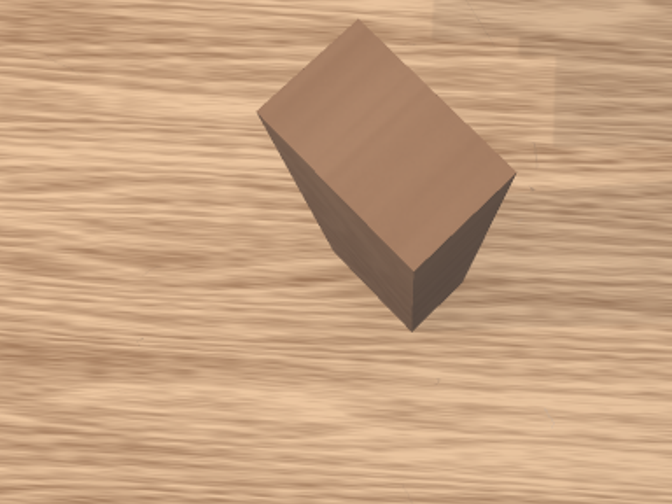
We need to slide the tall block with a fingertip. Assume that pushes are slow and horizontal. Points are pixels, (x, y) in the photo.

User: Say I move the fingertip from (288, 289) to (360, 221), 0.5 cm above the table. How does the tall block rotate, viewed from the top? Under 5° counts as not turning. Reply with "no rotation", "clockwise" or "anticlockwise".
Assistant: clockwise
